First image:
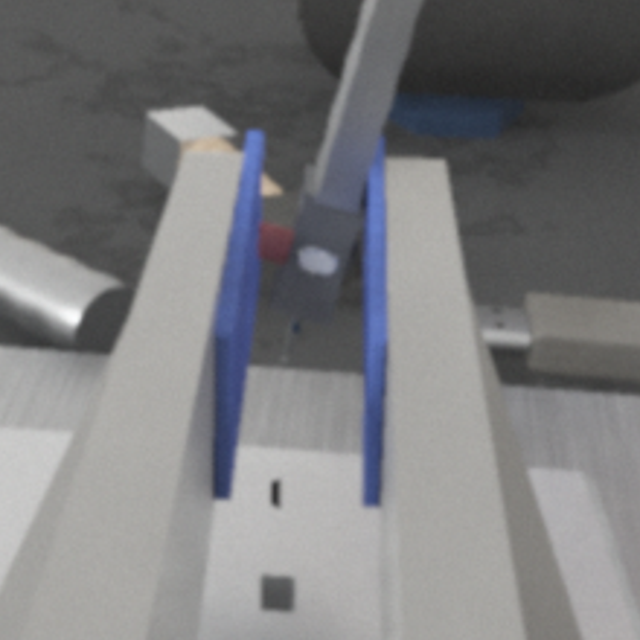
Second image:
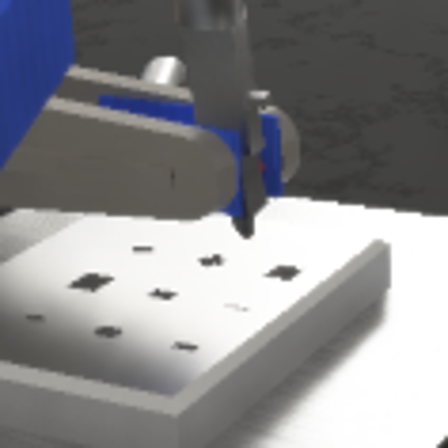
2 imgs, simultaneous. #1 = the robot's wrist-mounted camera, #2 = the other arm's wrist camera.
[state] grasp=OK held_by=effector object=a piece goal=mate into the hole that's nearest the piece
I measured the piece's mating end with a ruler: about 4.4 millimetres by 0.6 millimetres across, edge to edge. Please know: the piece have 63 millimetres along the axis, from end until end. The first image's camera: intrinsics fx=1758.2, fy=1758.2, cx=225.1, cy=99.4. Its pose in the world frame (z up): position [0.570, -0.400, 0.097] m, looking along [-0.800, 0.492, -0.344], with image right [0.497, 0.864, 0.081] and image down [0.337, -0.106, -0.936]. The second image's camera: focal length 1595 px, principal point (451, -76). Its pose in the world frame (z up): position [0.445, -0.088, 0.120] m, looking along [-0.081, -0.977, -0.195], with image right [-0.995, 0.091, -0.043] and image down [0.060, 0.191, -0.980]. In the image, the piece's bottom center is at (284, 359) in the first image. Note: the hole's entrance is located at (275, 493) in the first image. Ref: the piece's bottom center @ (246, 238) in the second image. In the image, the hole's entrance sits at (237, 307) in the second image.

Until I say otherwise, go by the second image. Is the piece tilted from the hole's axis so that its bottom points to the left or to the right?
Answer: right
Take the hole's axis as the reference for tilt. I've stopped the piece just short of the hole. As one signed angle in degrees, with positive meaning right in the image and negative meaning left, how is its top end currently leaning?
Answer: -4°
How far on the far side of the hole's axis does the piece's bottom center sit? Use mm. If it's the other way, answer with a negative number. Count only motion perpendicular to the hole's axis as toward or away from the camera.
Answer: -1
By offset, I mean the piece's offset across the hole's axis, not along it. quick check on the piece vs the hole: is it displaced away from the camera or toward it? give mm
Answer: toward the camera, 1 mm
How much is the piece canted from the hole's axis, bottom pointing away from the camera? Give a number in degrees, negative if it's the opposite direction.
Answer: 9
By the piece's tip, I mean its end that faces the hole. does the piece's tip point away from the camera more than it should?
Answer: yes
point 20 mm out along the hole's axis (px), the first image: (297, 286)
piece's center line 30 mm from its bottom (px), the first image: (382, 34)
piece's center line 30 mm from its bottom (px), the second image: (219, 65)
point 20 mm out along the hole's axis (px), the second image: (228, 187)
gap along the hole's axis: 12 mm
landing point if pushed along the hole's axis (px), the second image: (251, 309)
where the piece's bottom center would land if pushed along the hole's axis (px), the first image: (271, 477)
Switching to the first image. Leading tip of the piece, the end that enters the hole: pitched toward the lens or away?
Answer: Toward the lens
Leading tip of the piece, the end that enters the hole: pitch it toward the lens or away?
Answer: Away
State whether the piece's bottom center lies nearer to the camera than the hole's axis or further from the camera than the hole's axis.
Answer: further
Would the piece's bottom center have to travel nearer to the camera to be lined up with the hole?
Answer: yes
